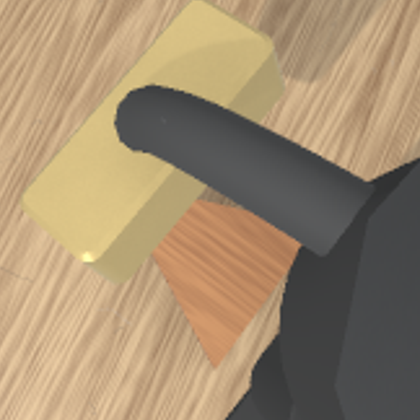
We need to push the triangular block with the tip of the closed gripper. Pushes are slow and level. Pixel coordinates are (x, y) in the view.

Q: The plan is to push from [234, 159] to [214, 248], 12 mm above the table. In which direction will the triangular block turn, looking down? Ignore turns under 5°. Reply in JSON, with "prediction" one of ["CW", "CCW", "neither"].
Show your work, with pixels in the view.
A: In the view, it goes mostly down.
The center of mass is at [212, 258].
The push's line passes through the center of mass.
Pushing down, through the center of mass, slides it with almost no turn.
Answer: {"prediction": "neither"}
